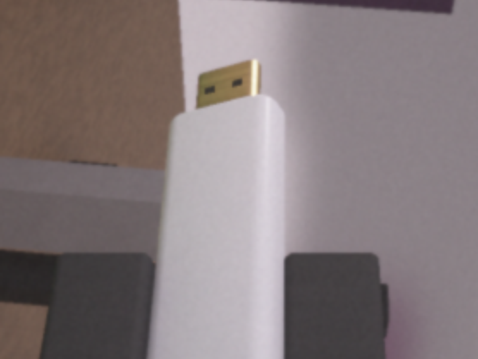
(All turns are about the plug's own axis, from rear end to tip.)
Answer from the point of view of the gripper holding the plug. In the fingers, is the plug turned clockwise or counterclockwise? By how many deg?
22.4° counterclockwise
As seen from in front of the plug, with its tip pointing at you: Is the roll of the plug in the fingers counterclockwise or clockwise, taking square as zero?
Clockwise
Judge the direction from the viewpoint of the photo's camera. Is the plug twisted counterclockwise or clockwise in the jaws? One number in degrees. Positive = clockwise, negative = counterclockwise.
-22.4
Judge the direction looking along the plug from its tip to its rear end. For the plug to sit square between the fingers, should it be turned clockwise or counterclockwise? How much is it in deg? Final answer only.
22.4° counterclockwise
